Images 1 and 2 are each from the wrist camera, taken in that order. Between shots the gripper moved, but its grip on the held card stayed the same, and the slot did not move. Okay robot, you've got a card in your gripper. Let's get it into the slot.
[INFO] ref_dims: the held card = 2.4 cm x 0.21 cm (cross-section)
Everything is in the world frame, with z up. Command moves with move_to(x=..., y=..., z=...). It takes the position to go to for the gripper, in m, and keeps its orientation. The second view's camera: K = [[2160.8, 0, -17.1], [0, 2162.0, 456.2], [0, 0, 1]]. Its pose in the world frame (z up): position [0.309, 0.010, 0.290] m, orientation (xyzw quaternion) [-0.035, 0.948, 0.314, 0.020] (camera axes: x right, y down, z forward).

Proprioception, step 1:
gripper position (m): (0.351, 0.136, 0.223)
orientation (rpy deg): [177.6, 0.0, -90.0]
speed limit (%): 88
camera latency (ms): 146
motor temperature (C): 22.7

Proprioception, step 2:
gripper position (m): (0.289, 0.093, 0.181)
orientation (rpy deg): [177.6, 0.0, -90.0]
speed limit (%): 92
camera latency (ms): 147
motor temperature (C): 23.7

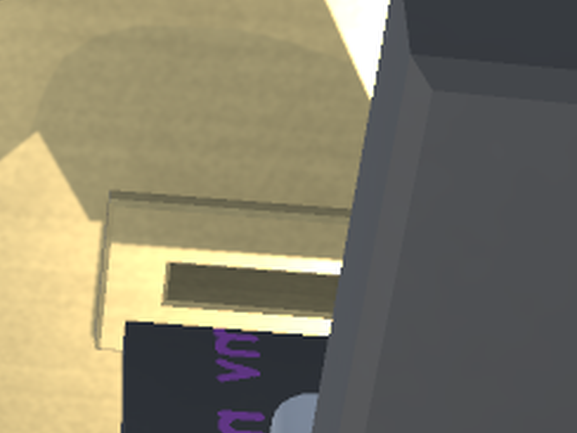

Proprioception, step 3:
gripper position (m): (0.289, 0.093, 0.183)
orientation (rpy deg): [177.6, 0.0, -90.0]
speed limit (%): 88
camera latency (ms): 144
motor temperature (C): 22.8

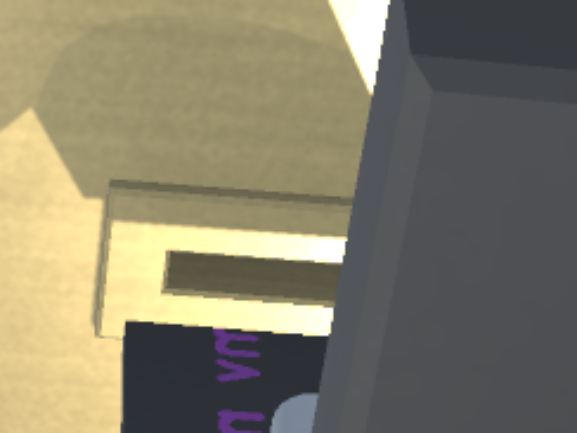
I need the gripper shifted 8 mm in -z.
move_to(x=0.289, y=0.093, z=0.175)
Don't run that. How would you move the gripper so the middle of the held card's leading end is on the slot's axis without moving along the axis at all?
move_to(x=0.285, y=0.093, z=0.183)
